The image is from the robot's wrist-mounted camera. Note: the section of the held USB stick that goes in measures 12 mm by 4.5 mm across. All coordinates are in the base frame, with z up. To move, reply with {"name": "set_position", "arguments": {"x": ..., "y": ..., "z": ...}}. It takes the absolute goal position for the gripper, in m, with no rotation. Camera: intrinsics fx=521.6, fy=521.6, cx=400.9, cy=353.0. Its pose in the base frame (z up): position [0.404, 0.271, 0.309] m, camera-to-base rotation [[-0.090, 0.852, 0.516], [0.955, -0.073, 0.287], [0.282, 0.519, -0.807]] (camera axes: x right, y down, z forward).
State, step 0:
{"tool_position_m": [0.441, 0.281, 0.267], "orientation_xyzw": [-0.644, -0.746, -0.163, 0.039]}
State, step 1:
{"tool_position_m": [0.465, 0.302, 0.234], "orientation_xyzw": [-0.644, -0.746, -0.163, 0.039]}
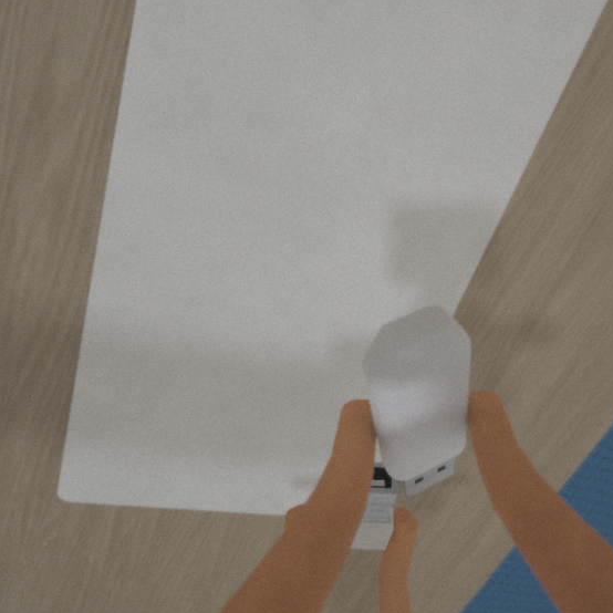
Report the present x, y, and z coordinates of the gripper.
[0.465, 0.302, 0.234]

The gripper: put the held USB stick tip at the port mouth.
{"name": "set_position", "arguments": {"x": 0.466, "y": 0.289, "z": 0.231}}
